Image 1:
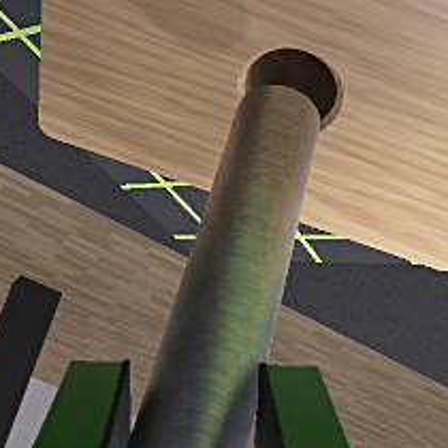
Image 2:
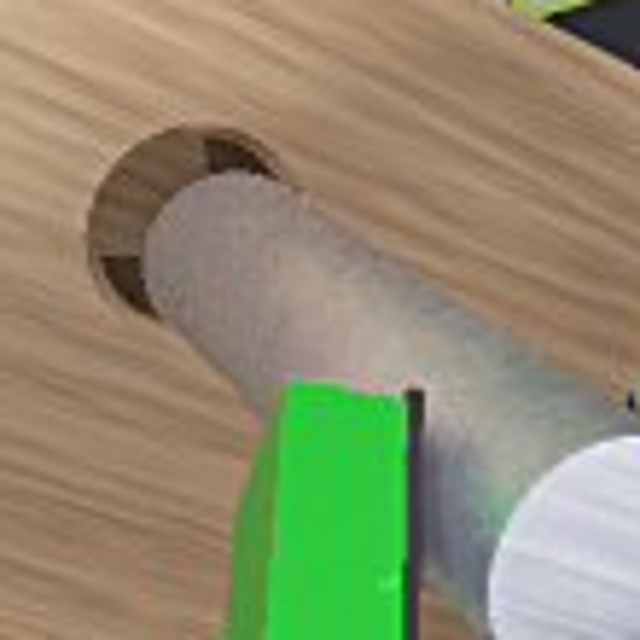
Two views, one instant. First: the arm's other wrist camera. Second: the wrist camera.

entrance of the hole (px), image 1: [289, 94]
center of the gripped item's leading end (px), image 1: [277, 121]
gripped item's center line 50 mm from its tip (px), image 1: [228, 301]
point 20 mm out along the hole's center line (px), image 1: [272, 154]
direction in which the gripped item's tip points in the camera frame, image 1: [0.24, -0.82, 0.53]
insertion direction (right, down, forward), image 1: [0.24, -0.81, 0.53]
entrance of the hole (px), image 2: [199, 235]
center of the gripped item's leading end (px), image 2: [233, 260]
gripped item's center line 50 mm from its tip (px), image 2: [409, 403]
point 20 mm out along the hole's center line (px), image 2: [256, 280]
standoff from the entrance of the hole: 10.0 mm
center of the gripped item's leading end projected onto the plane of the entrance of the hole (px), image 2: [206, 239]
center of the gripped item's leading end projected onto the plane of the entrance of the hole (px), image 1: [285, 93]
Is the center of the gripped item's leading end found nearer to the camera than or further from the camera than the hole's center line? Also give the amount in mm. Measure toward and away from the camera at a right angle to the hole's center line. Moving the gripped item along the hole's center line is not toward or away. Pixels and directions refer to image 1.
nearer, 0.2 mm
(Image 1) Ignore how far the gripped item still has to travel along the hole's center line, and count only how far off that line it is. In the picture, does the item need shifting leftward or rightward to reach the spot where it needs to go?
It needs shifting rightward.
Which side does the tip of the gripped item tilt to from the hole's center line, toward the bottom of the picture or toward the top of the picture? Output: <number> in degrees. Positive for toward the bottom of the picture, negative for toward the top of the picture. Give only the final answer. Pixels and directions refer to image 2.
0
